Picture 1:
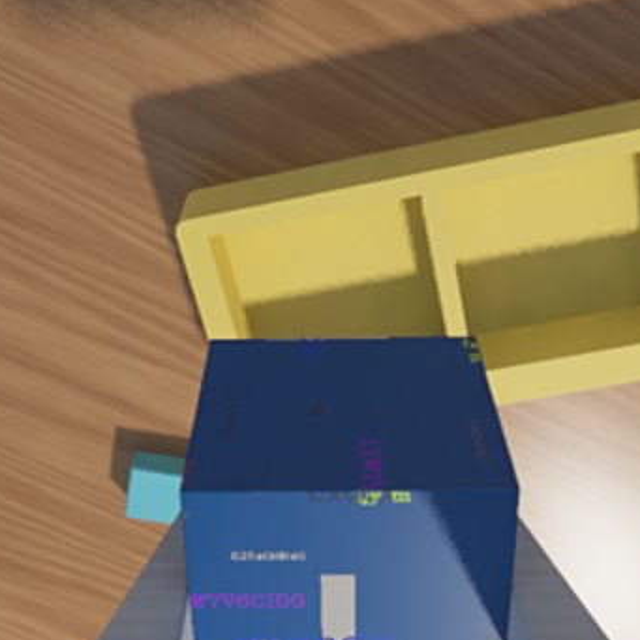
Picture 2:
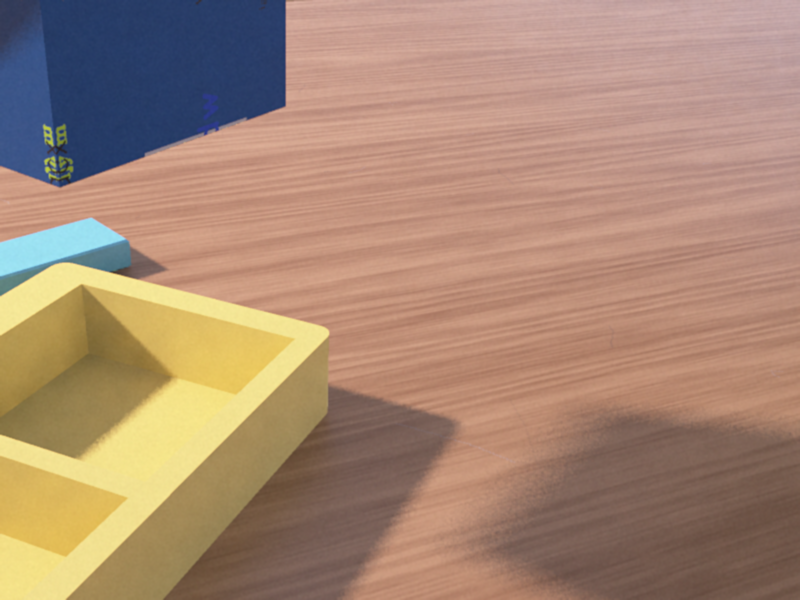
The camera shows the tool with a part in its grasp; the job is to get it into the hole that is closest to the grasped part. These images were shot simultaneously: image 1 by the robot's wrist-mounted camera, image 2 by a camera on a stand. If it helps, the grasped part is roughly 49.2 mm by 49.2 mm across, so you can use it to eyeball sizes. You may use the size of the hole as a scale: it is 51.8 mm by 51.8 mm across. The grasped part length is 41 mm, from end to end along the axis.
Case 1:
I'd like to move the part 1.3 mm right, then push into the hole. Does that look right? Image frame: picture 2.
Not yet. Twist the part 11 deg counterclockwise, as seen from its rear end. Then make that move, and guide it straight in.
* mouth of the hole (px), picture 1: [335, 309]
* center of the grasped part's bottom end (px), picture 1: [343, 444]
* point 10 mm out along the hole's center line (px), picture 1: [336, 330]
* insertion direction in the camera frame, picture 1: [0.01, -0.39, 0.92]
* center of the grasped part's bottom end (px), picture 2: [77, 110]
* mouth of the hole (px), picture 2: [108, 368]
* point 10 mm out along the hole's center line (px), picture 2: [104, 321]
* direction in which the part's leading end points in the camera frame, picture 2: [-0.05, 0.88, 0.47]
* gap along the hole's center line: 50.1 mm
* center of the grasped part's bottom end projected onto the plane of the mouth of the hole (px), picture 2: [101, 366]
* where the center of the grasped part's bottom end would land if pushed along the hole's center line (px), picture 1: [337, 314]
